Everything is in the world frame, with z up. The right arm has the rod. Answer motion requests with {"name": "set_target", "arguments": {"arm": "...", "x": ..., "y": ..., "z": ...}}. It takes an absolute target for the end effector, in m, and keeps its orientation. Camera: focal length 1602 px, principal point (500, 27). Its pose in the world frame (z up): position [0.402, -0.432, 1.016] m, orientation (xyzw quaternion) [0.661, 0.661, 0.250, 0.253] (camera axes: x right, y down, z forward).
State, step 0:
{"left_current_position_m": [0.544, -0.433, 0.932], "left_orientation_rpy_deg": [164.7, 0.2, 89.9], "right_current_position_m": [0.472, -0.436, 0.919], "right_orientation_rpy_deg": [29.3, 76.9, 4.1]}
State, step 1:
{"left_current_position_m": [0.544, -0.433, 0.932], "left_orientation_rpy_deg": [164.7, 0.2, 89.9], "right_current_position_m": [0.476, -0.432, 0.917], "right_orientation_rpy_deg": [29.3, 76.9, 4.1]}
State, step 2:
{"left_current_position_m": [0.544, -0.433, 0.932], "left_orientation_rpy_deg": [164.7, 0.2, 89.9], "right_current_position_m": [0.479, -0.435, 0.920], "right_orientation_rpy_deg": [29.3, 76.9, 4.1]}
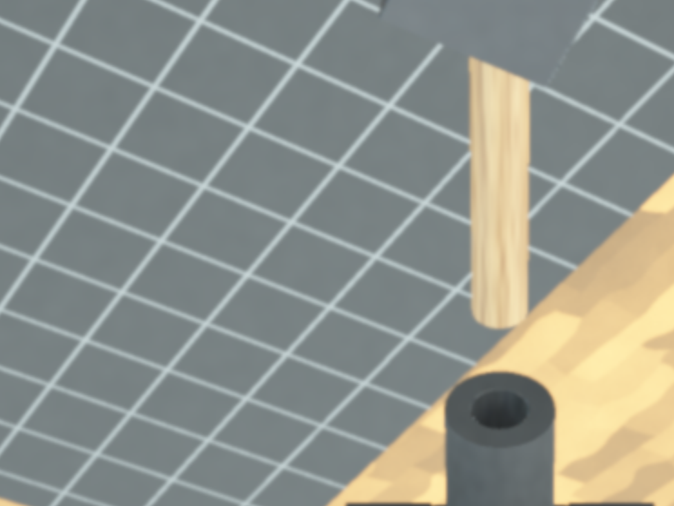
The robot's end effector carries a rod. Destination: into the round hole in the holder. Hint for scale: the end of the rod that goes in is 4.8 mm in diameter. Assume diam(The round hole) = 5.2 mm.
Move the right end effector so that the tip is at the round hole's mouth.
{"name": "set_target", "arguments": {"arm": "right", "x": 0.490, "y": -0.435, "z": 0.923}}
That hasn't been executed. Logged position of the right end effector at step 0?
[0.472, -0.436, 0.919]
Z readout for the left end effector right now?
0.932
